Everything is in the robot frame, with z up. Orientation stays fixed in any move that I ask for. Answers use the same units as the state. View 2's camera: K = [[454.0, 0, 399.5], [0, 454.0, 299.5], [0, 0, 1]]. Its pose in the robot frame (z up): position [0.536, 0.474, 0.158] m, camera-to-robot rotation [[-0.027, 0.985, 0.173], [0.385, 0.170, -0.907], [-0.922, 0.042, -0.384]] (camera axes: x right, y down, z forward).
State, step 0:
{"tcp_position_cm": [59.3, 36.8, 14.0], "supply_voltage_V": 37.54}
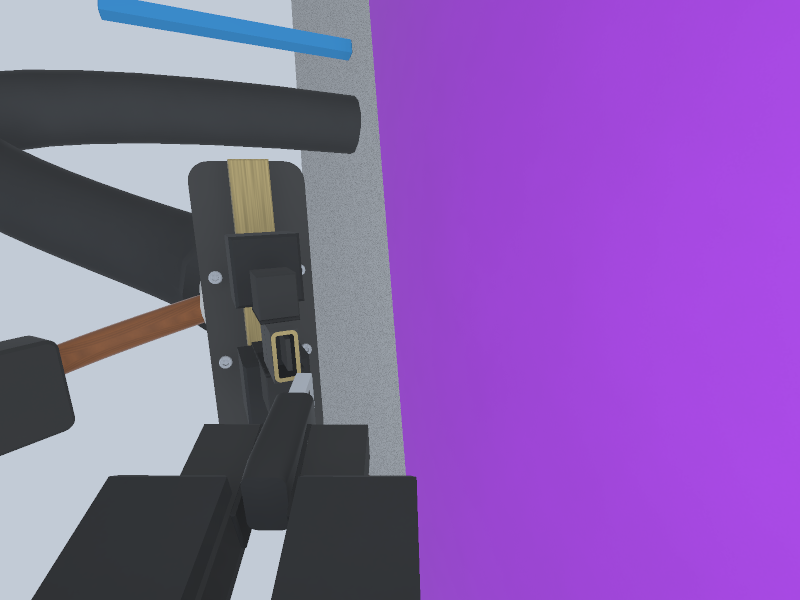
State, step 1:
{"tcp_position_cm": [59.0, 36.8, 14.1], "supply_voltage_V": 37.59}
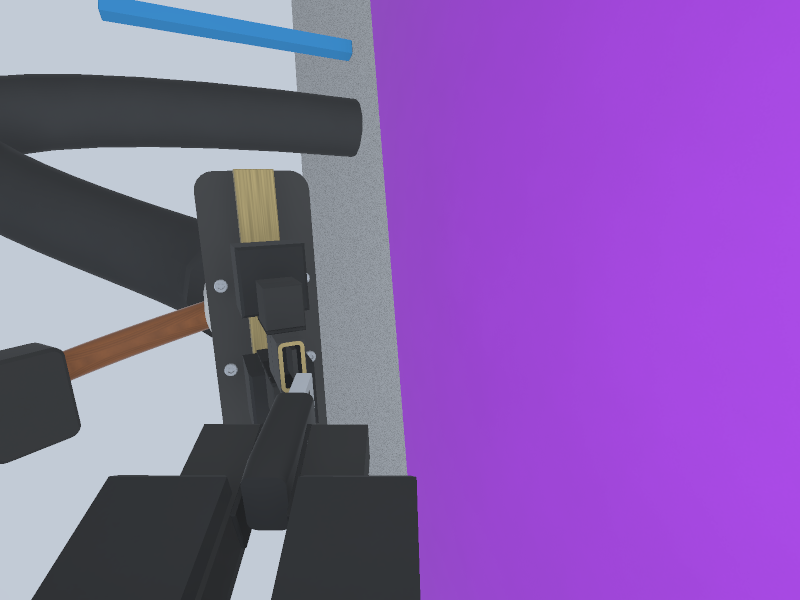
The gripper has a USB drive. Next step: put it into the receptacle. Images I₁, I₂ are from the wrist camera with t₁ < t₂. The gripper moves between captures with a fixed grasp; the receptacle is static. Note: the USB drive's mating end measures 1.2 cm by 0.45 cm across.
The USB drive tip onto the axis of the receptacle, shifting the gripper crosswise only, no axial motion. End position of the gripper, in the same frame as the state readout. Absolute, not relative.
[58.4, 36.8, 14.4]

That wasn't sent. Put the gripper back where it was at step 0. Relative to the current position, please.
[0.3, 0.0, -0.1]
